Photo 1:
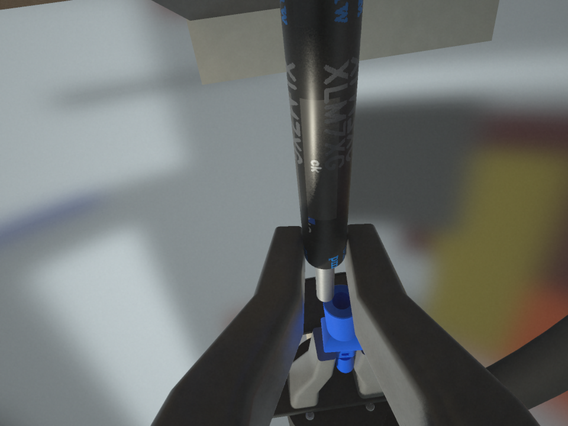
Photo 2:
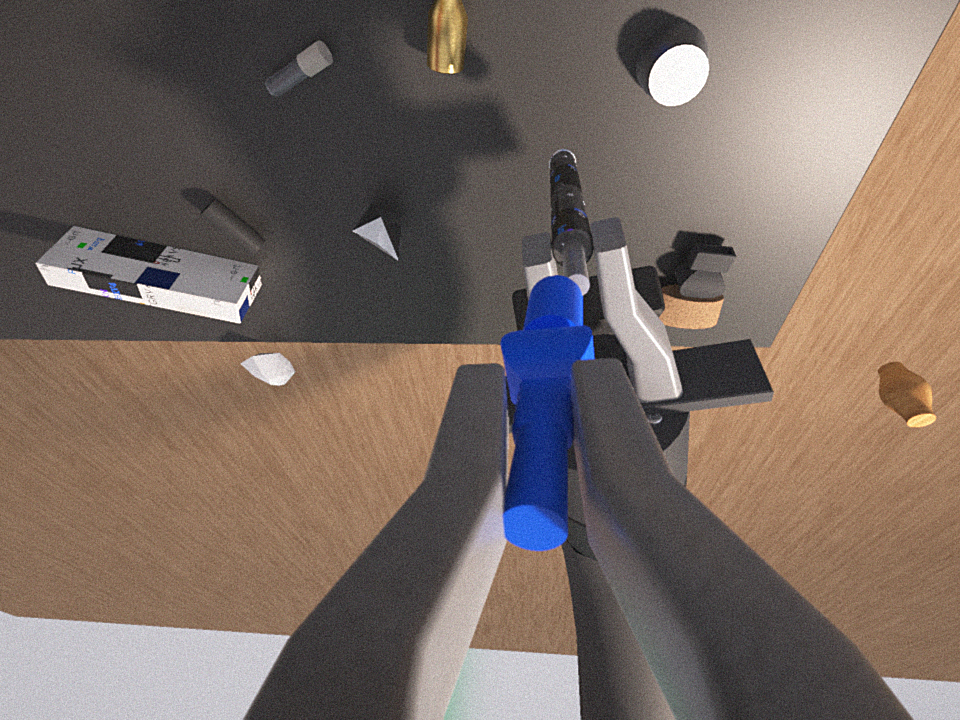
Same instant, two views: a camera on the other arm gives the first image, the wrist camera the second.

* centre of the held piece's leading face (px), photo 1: [341, 300]
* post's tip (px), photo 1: [325, 294]
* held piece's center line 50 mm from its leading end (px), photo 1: [344, 352]
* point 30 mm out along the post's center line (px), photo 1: [325, 330]
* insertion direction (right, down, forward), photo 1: [-0.11, -0.69, -0.72]
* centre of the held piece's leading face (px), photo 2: [555, 298]
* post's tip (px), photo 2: [577, 285]
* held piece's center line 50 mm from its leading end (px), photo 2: [541, 448]
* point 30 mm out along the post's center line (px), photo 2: [585, 356]
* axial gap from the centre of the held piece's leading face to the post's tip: 1.4 mm
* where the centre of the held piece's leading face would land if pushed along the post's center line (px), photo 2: [555, 296]
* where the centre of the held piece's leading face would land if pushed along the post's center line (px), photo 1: [341, 298]
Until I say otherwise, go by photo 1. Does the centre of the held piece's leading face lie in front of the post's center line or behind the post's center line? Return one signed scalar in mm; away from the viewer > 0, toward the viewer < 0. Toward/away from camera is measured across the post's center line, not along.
-1.2
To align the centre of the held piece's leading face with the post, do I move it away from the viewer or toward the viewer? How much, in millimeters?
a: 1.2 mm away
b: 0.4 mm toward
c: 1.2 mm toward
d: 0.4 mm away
a
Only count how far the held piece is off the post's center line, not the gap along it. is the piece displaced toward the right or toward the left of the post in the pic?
toward the right
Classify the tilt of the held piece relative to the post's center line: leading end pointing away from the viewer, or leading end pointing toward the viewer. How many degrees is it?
toward, 1°
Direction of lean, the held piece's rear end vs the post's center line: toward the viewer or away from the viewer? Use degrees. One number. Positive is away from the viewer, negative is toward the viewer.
1
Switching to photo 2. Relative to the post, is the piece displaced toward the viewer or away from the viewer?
Away from the viewer
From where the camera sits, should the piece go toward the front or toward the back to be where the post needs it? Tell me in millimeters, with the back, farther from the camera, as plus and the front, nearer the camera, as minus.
-2.1 mm
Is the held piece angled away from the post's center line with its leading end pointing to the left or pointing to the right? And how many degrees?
right, 3°
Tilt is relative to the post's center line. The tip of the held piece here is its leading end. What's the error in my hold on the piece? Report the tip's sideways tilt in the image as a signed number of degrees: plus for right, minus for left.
3°
